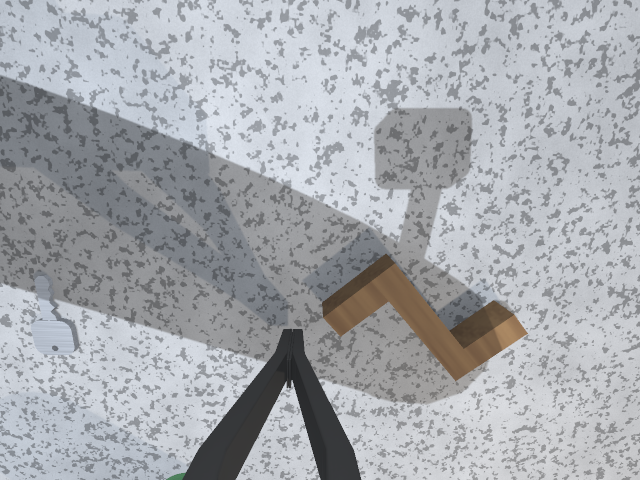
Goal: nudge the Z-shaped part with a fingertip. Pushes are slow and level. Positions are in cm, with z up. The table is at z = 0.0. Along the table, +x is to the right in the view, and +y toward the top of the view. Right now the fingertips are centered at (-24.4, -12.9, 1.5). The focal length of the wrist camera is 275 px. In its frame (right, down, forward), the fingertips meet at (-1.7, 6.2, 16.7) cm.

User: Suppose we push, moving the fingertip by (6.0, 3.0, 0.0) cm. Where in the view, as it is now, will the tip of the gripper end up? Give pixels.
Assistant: (394, 294)

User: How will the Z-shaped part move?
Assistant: It slides, and turns clockwise by about 25° (seen from above).

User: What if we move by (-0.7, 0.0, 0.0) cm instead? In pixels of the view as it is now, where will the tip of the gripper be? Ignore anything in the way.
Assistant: (281, 341)

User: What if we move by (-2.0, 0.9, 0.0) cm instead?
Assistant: (259, 328)

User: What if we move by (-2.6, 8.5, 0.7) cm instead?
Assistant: (236, 202)
